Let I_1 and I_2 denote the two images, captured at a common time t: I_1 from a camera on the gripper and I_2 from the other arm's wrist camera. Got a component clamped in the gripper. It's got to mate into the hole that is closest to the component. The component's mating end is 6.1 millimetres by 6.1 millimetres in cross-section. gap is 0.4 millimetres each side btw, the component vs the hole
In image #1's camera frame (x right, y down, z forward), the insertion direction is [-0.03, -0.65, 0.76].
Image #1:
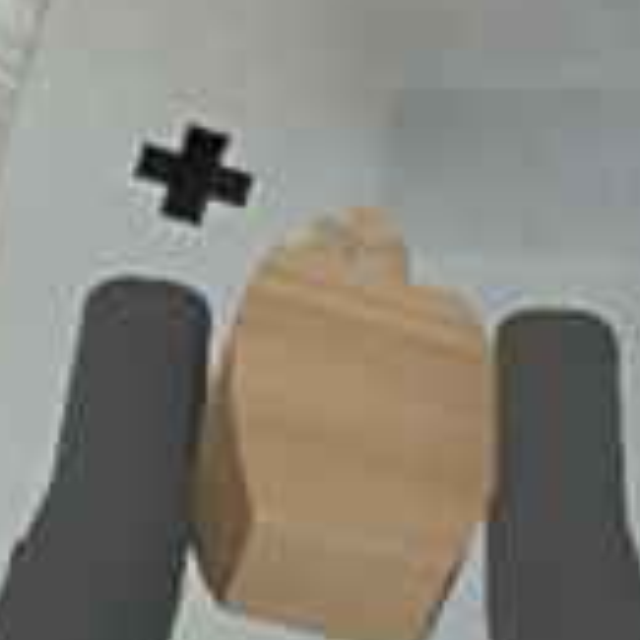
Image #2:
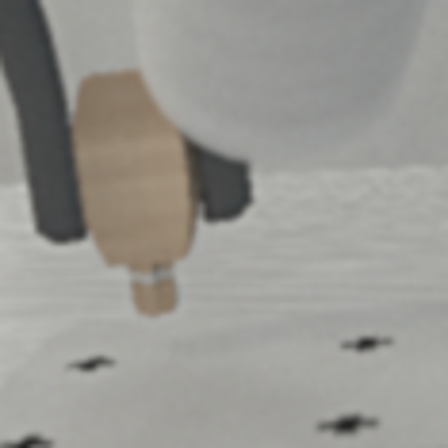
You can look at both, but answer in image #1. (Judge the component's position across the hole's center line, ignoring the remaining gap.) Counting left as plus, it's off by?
-10.1 mm
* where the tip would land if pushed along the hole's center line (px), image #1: (362, 183)
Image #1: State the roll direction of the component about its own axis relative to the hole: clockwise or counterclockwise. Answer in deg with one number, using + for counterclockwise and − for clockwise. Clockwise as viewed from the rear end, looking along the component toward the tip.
0
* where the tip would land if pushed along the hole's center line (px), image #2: (163, 353)
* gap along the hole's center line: 5.9 mm
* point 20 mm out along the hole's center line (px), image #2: (69, 222)
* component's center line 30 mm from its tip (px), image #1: (338, 558)
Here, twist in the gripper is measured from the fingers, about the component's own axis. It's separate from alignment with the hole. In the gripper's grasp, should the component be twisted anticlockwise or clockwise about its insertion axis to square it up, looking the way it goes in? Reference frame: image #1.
Anticlockwise
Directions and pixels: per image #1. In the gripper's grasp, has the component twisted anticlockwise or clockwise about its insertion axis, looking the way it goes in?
Clockwise
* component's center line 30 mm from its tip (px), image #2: (127, 92)
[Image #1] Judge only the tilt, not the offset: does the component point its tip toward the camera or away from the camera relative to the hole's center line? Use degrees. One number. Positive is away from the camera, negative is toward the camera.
0
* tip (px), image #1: (359, 237)
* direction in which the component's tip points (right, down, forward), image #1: [-0.03, -0.64, 0.77]
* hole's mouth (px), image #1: (194, 175)
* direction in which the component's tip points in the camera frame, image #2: [0.13, 0.93, 0.34]
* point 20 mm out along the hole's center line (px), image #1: (165, 371)
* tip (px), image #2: (157, 312)
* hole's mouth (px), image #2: (91, 364)
